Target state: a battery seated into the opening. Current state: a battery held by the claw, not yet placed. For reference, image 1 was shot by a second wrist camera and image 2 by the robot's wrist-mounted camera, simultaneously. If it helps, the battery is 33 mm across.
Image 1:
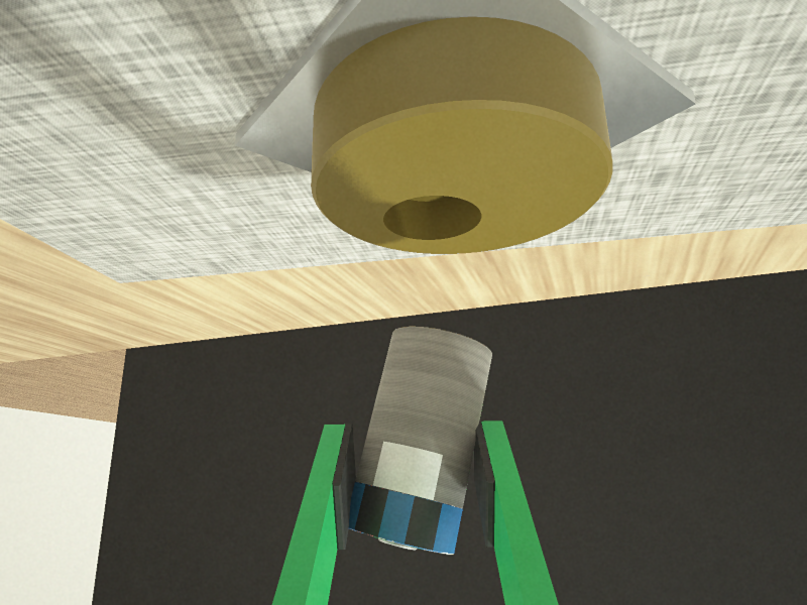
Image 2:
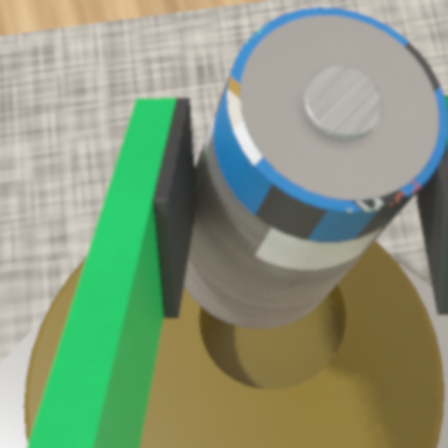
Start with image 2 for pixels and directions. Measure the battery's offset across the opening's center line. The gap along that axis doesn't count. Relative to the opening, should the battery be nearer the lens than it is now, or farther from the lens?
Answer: Nearer
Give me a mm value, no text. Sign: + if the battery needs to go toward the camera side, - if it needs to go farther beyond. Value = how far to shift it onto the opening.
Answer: 0.6
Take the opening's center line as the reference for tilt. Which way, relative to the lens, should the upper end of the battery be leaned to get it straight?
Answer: Away from the lens
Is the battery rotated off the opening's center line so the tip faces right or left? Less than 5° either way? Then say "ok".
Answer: Left
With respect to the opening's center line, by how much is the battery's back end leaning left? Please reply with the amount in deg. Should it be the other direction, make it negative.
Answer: -14
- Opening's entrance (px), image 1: (432, 219)
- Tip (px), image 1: (442, 343)
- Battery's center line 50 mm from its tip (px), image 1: (407, 501)
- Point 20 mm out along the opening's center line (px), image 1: (434, 273)
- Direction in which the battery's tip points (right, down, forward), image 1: [0.23, -0.92, 0.32]
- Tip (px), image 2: (256, 246)
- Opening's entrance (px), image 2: (272, 316)
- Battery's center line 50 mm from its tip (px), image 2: (322, 136)
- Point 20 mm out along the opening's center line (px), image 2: (269, 289)
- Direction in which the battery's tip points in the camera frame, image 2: [-0.26, 0.41, 0.87]
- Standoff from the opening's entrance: 44.6 mm
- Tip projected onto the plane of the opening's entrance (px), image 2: (265, 314)
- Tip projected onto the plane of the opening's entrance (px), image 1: (437, 219)
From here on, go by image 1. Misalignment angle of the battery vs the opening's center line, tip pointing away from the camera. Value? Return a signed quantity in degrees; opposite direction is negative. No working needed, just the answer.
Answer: 1
